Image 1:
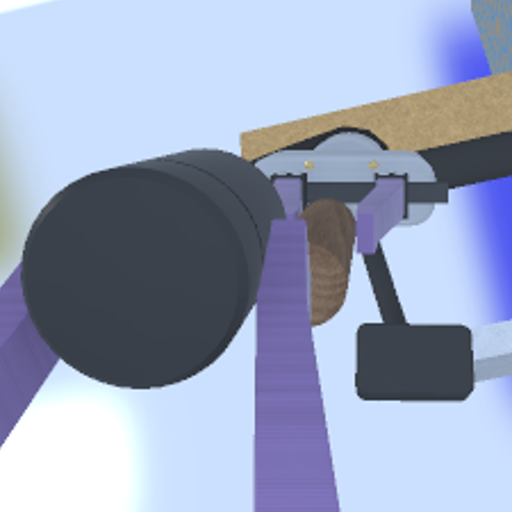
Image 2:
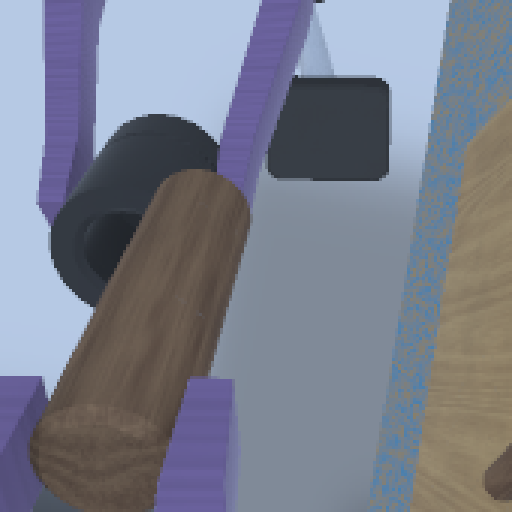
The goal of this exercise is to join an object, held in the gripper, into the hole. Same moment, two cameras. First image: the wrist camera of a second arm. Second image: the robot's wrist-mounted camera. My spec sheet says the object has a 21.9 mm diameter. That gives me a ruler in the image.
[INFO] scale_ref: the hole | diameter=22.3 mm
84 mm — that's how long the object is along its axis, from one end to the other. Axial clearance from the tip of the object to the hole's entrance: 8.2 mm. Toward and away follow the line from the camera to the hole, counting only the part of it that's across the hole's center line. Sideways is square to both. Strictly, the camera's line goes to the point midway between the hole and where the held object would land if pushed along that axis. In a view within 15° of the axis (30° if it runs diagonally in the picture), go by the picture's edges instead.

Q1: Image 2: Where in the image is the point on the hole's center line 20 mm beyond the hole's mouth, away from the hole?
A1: (106,300)
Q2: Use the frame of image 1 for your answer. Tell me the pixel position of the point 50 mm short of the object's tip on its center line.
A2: (320,245)
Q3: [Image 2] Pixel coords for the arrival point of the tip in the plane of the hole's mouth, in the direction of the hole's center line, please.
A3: (209,194)
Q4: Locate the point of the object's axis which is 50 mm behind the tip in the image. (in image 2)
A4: (154,337)
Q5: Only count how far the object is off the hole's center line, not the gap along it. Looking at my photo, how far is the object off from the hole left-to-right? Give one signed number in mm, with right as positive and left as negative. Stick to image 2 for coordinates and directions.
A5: +11.1 mm
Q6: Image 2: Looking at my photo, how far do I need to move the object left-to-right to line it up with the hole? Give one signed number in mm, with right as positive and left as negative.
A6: -11.1 mm
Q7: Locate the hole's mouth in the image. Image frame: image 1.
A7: (207,228)
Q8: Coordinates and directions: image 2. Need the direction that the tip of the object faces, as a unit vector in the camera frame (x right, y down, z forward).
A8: [-0.01, -0.56, 0.83]
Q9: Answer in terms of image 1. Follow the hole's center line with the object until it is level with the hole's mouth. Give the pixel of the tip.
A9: (299,297)
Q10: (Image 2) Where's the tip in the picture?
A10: (203,210)
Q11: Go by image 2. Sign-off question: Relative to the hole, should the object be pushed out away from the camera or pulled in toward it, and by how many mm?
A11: Out away from the camera, 24.6 mm
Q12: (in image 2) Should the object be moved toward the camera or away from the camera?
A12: away from the camera
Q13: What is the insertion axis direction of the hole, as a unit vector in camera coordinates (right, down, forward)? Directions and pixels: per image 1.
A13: [0.00, 0.13, -0.99]
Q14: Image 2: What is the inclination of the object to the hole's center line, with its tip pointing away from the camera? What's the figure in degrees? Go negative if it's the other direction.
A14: 0
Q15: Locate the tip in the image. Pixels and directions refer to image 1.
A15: (303,288)
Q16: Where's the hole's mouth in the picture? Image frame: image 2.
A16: (128,256)
